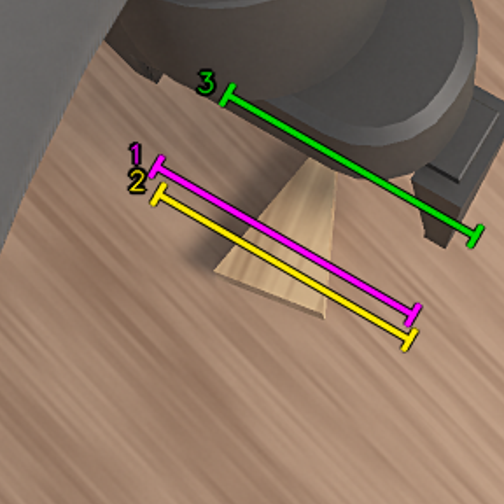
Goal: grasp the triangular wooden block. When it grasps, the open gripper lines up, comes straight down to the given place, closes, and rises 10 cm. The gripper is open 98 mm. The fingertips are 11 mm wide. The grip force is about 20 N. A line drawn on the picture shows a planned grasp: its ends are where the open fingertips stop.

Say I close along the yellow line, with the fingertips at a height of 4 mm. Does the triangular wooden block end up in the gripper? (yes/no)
yes
